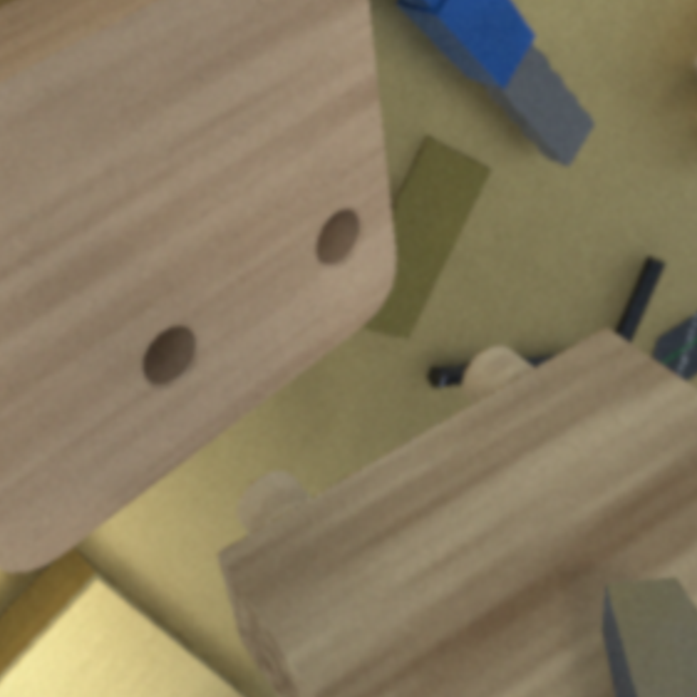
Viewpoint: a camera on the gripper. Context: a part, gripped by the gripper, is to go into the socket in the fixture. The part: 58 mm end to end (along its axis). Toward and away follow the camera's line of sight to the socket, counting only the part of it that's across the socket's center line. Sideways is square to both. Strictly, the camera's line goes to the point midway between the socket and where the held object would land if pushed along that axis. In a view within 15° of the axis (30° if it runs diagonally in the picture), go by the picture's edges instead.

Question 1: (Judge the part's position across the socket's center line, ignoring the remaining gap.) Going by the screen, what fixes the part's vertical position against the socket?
Bring it higher

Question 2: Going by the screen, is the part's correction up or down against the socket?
The correction is up on the screen.

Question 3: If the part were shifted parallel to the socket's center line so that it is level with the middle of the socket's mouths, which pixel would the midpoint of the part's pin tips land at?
[223, 321]

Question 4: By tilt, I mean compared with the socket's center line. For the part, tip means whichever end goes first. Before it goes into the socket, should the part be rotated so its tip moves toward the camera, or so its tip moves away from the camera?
It should be rotated so its tip moves toward the camera.

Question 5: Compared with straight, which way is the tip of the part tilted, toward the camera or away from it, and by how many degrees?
Away from the camera, 5°

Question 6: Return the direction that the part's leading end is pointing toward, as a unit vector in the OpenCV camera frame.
[-0.47, -0.48, 0.74]

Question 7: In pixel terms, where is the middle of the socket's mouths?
[260, 295]

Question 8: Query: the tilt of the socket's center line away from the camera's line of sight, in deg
50 degrees

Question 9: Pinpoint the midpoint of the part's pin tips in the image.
[378, 430]

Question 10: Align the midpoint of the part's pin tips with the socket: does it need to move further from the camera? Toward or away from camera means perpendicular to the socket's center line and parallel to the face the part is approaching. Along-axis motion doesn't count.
yes

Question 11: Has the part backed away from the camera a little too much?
No

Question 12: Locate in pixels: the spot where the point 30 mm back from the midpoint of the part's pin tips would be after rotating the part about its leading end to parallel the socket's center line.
[601, 586]

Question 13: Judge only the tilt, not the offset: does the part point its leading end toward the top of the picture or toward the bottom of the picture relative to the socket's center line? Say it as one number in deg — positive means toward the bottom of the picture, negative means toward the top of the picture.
-8

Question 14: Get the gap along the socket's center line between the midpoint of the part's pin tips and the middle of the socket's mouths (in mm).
29.8 mm

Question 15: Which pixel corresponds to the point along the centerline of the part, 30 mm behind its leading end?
[566, 618]
